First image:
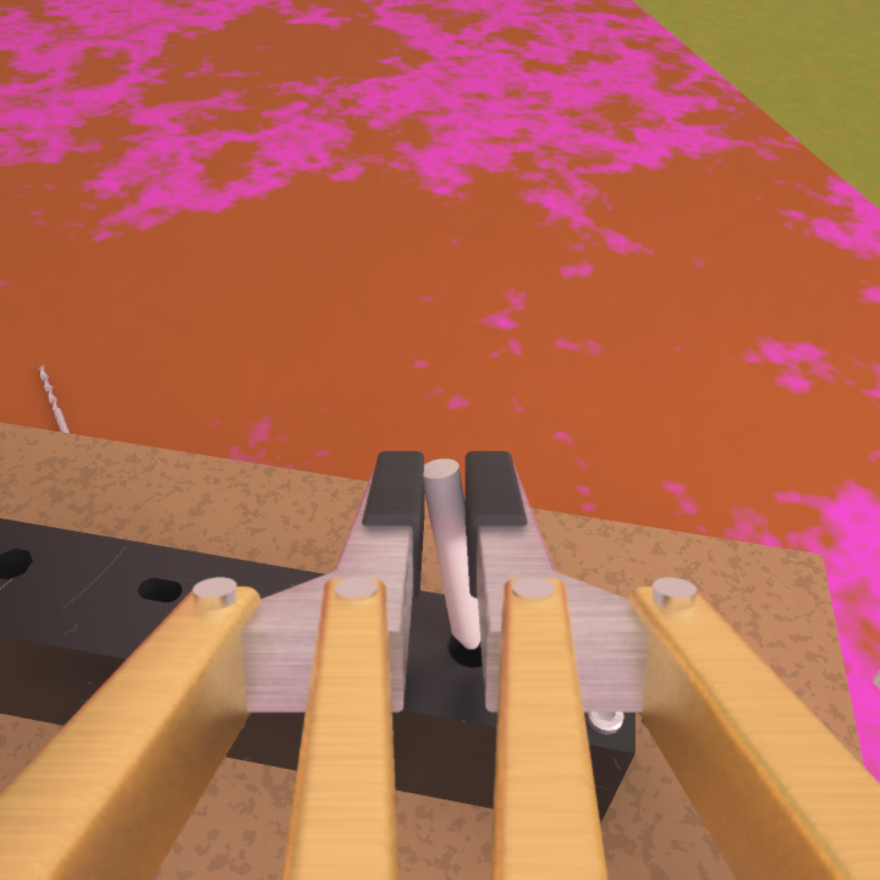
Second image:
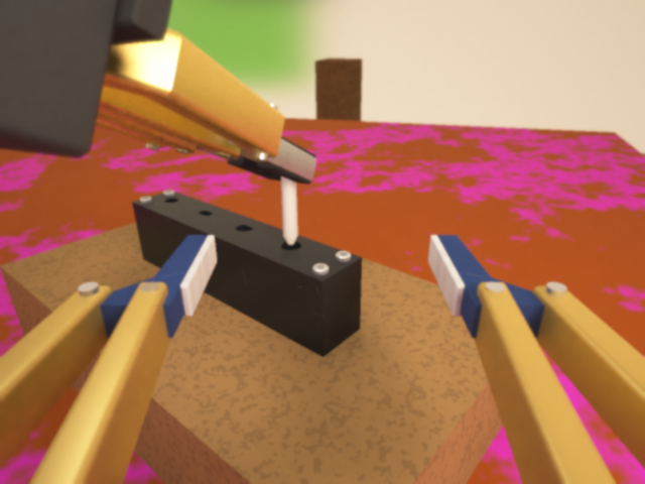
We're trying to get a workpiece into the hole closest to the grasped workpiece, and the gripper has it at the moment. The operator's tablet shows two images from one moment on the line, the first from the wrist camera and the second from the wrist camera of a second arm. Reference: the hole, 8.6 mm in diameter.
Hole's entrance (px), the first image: (471, 645)
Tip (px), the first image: (471, 644)
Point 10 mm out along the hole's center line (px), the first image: (475, 615)
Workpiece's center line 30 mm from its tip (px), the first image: (447, 510)
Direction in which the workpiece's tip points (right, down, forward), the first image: [0.15, 0.87, 0.46]
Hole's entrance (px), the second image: (291, 245)
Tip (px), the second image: (290, 244)
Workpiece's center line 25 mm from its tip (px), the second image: (288, 186)
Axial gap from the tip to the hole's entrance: 1 mm
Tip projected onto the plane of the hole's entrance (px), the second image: (290, 245)
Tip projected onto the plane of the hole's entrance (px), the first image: (471, 646)
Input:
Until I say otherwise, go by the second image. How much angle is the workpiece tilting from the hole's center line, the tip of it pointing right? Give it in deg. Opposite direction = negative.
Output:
-0.5
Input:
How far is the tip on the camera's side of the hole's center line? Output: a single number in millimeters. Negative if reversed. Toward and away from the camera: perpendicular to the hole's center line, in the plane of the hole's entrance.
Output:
0
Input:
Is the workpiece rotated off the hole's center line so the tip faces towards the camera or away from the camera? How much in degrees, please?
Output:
Towards, 20.7 deg
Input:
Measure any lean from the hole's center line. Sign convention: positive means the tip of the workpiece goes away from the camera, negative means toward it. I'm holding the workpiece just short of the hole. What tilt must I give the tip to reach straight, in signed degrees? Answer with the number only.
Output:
20.7
